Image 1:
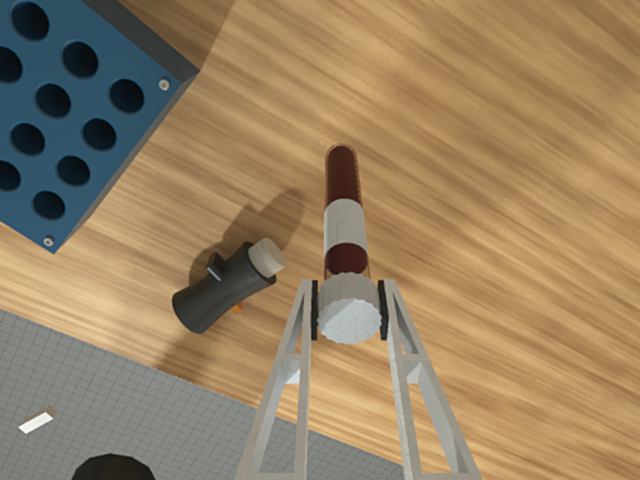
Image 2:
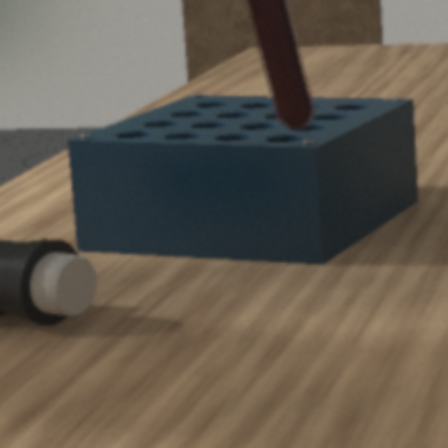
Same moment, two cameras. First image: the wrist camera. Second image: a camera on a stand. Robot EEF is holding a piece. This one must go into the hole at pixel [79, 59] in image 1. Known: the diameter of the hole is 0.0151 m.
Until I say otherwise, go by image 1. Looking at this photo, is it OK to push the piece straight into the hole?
Not yet. Swing the piece's tail end 3° right and 10° up in the image, pivoting on its tip. Move the piece 113 mm left and 37 mm up in the image. Then push it straight in.
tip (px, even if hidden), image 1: (340,152)
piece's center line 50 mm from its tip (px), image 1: (343,214)
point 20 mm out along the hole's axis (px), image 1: (59,64)
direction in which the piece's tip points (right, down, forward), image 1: [0.00, -0.58, 0.81]
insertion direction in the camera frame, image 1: [-0.06, -0.43, 0.90]
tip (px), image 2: (299,128)
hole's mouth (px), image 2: (307,127)
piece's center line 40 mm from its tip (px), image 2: (270,16)
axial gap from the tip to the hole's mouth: 22 mm
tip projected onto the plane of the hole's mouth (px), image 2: (303,190)
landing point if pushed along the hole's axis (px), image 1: (337,139)
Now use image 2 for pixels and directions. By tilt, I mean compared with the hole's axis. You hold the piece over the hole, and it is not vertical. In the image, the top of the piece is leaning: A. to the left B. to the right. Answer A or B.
A
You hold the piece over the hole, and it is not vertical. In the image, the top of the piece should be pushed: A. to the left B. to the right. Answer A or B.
B
